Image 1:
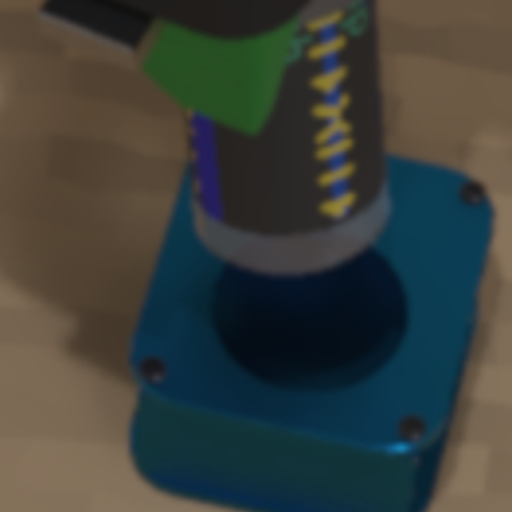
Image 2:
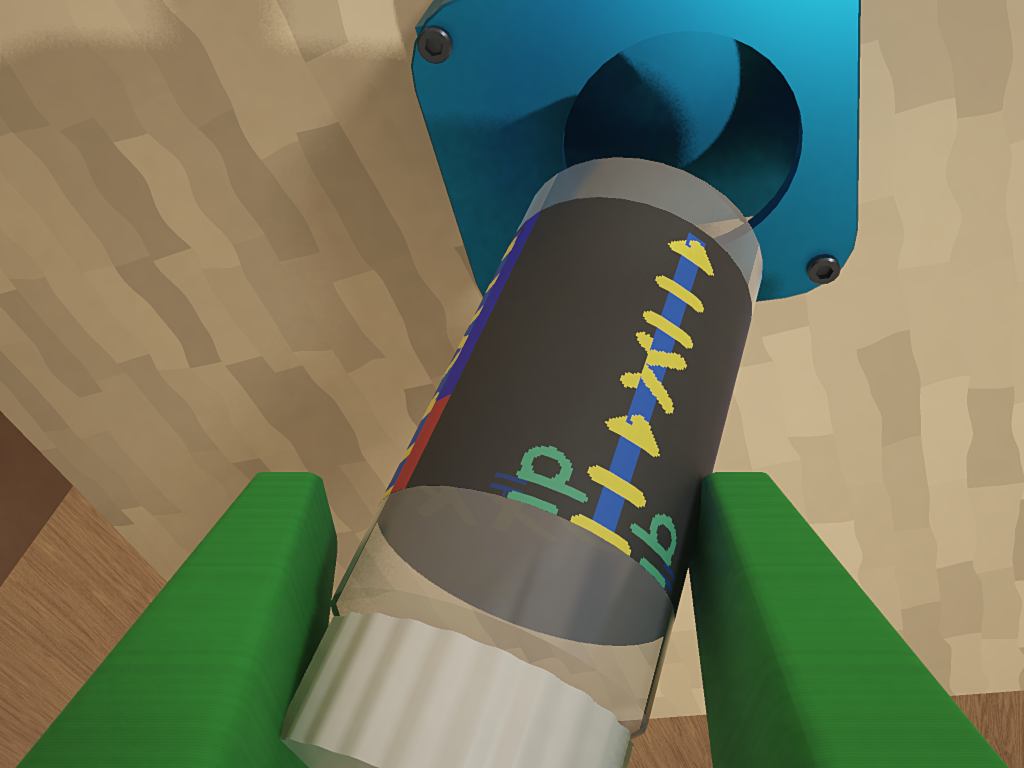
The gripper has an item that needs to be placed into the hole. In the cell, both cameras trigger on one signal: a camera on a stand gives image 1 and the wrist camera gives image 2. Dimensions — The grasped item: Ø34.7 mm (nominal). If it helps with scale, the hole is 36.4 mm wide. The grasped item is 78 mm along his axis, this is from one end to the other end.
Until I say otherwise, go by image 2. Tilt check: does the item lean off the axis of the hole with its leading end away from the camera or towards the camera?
Towards
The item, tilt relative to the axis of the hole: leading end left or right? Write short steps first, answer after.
Leading end at (642,247)
50 mm back along its center line: (528,549)
If it were straight, that would be at (640,505)
The difference has a component of 121.1 px left
At about 9.41 px/mm, that's 121.1 / 9.41 = 12.9 mm
Its tail end leans asin(12.9 / 50) = 15° that way, so its leading end points right
So: Right
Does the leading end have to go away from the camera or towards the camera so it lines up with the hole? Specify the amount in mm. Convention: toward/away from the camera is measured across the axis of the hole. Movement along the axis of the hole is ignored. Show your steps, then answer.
Image 2: leading end at (642,247), hole at (679,153)
Image 1: leading end at (292,221), hole at (309,308)
Let g be the gap along the axis, d the offset away from image 2's camera, and s the offset to the right in image 2
s ≈ -5.8 mm
In image 2 it looks 12.5 mm out along the axis: 0.41 g + 0.91 d + 0.05 s = 12.5
In image 1 it looks 15.4 mm out along the axis: 0.55 g + 0.21 d - 0.81 s = 15.4
Solving: g = 17.0 mm, d = 6.4 mm
So: Towards, 6.4 mm
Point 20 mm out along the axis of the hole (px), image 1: (316,247)
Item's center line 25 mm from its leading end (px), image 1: (283,107)
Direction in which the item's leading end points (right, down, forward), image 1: [0.08, 0.73, 0.68]
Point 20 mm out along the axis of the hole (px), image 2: (683,215)
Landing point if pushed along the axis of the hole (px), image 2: (642,193)
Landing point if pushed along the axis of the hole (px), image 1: (287,273)
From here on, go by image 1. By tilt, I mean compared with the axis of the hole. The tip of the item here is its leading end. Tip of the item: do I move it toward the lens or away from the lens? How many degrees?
Away from the lens, 18°
